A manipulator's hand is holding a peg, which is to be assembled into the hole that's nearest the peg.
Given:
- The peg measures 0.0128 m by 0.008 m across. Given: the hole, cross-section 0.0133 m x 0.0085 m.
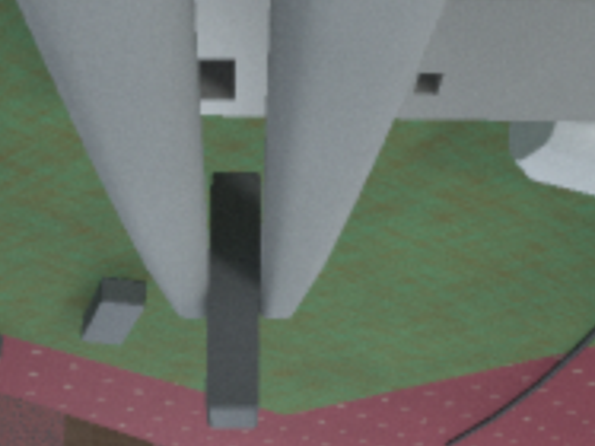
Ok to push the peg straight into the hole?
Not yet. Move the peg 4.6 mm left and 2.0 mm away from the camera. Then push it straight in.
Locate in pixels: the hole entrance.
[210, 80]
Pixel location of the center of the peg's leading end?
[236, 188]
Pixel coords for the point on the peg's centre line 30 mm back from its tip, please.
[233, 363]
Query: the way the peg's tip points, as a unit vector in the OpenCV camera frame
[0.01, -0.96, 0.28]
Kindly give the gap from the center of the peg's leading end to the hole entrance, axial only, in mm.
21.1 mm
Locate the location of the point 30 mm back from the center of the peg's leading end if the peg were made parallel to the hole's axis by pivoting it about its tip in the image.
[234, 363]
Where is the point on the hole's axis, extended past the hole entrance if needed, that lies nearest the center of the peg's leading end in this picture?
[208, 193]
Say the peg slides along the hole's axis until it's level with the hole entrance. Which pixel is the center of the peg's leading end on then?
[238, 74]
